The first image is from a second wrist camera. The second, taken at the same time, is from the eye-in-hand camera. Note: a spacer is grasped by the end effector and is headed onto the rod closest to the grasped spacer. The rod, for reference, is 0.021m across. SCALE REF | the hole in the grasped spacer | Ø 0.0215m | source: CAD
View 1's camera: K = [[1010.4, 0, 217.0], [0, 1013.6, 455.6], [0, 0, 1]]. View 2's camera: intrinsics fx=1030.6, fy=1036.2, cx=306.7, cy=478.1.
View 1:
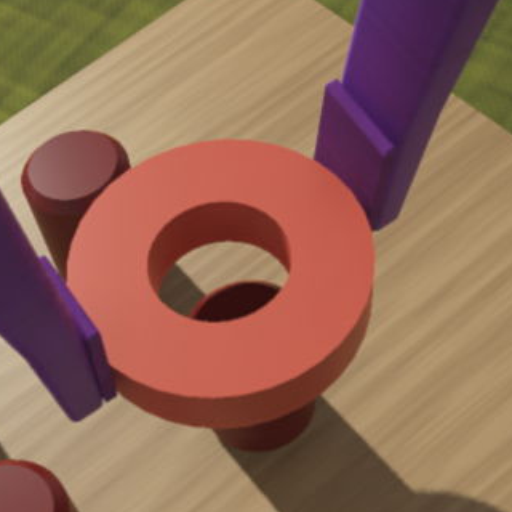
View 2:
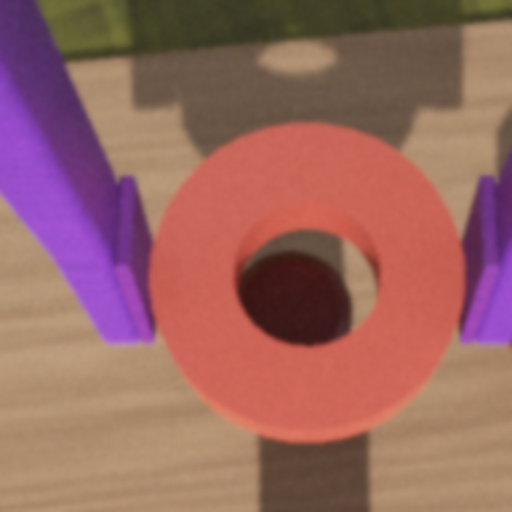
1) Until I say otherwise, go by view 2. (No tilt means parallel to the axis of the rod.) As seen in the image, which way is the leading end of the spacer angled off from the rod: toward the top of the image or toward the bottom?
bottom
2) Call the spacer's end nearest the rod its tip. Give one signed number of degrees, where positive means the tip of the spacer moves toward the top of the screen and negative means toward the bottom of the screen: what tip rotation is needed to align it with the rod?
3
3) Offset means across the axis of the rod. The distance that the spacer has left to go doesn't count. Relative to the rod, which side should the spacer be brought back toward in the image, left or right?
Left
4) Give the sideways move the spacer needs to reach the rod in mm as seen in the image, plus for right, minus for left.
-2.8 mm
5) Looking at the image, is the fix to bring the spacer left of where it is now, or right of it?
The fix is to bring it left.
